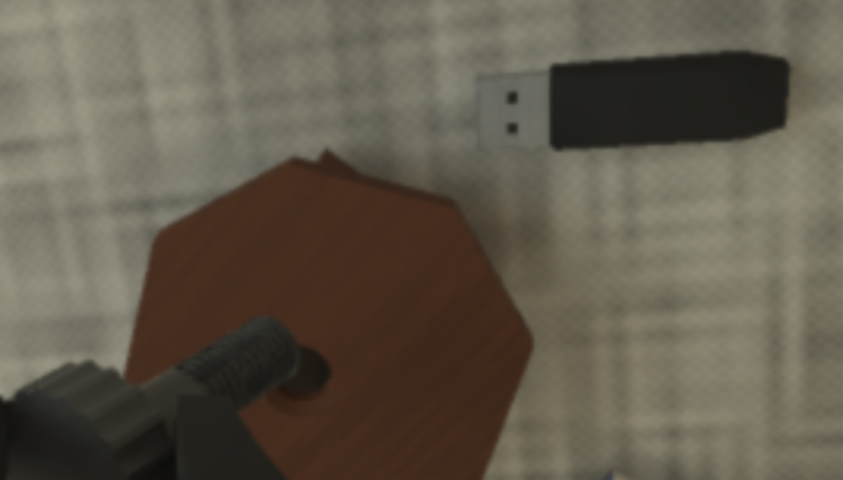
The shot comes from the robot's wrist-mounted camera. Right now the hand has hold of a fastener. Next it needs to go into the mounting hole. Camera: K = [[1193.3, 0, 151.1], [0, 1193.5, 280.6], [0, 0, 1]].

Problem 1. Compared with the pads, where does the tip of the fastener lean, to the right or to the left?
right
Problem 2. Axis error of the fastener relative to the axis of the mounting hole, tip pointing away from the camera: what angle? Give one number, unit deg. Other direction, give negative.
-10
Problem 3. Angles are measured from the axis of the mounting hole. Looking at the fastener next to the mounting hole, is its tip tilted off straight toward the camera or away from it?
Its tip is tilted off toward the camera.
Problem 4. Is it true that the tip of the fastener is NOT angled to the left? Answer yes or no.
yes
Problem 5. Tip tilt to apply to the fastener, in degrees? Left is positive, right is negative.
+28°
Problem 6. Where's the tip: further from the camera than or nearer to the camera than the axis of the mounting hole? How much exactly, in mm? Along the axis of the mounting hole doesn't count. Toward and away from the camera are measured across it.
nearer, 21.8 mm
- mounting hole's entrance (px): x=299, y=379
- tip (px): x=273, y=347
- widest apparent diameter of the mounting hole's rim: 63 px
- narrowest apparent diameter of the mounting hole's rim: 55 px
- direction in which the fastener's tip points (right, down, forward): [0.67, -0.34, 0.66]
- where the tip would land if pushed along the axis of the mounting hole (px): x=300, y=258
